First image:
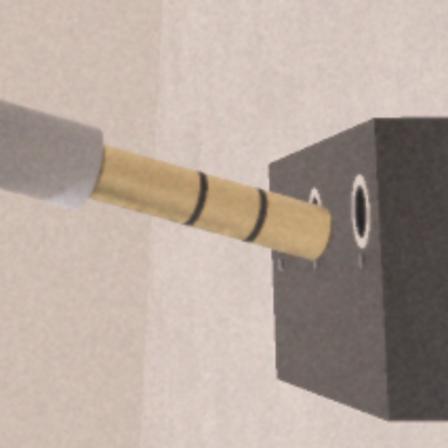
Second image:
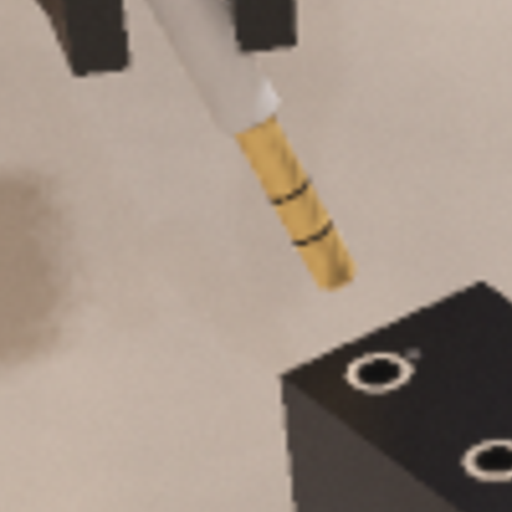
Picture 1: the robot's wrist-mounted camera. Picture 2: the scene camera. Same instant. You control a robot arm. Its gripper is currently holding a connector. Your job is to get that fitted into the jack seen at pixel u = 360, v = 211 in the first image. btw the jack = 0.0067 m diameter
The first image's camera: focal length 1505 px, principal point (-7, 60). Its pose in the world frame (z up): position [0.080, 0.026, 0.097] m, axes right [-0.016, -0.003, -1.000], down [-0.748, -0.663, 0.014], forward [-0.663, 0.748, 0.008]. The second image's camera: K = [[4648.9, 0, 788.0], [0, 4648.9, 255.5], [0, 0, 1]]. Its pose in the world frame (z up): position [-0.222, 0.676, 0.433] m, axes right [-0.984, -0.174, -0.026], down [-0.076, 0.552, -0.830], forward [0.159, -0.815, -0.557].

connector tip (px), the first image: (324, 235)
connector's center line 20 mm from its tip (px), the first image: (167, 191)
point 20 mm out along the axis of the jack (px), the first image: (201, 213)
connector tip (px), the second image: (339, 281)
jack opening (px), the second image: (379, 372)
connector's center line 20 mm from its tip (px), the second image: (278, 170)
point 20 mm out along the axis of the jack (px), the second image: (368, 256)
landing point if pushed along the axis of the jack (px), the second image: (344, 324)
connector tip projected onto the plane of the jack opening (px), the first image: (388, 234)

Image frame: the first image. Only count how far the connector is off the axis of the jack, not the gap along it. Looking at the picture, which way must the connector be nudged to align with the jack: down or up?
Up

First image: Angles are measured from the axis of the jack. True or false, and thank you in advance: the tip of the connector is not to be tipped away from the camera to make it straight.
True

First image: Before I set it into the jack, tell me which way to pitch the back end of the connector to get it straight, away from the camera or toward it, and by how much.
Away from the camera by 15°

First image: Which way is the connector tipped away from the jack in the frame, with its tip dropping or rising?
dropping

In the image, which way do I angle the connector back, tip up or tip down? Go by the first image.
Tip up

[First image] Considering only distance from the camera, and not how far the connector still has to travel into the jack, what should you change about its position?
Move it farther from the camera

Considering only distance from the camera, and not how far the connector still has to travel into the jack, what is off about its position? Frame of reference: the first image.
It is too close to the camera
